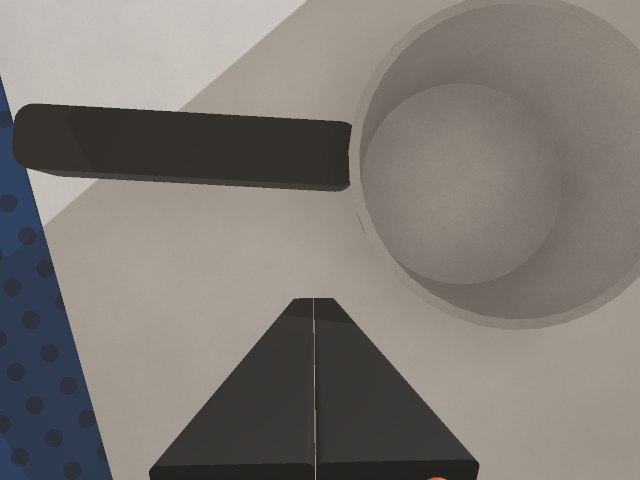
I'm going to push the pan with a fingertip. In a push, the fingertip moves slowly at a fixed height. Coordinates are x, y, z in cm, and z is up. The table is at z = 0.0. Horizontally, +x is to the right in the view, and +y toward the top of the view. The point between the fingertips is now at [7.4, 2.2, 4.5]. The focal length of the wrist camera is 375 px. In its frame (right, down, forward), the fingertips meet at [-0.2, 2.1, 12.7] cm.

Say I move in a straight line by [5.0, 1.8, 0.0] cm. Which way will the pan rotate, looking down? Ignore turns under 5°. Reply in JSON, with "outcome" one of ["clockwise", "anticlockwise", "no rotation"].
{"outcome": "anticlockwise"}

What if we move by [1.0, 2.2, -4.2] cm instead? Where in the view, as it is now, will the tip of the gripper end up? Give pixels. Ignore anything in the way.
[335, 239]

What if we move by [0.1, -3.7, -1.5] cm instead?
[317, 395]
